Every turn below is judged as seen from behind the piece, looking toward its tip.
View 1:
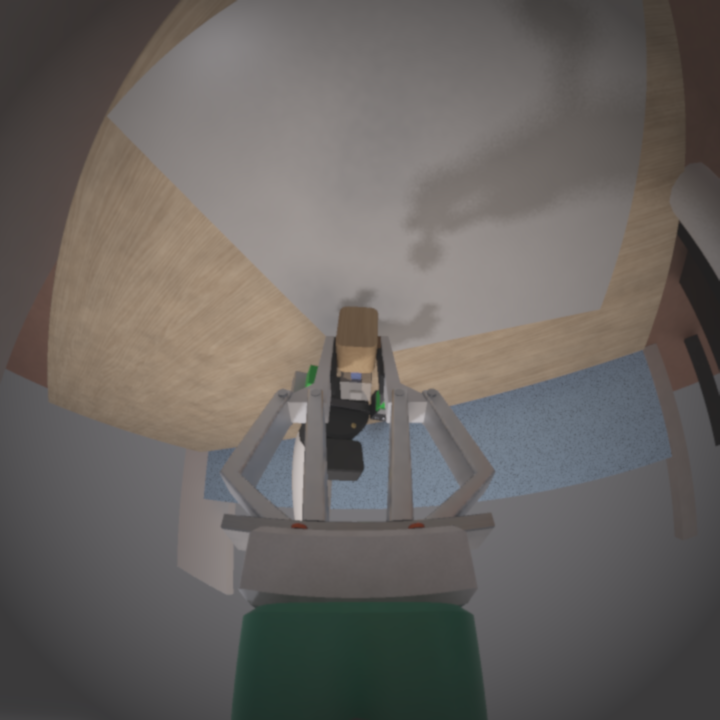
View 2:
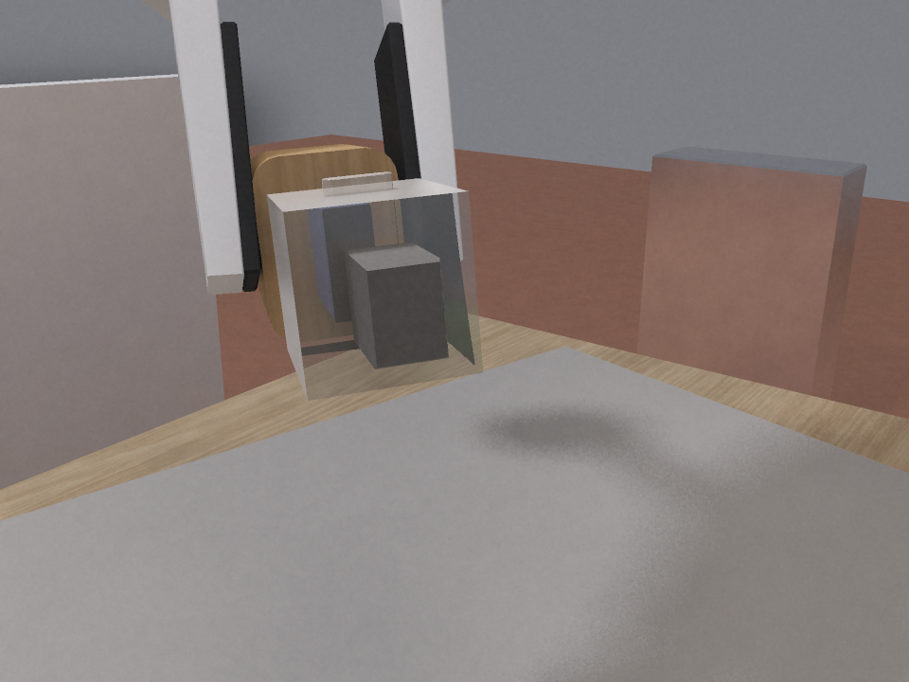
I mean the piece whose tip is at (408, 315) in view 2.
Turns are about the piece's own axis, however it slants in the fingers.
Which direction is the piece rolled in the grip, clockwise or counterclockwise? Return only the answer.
Clockwise
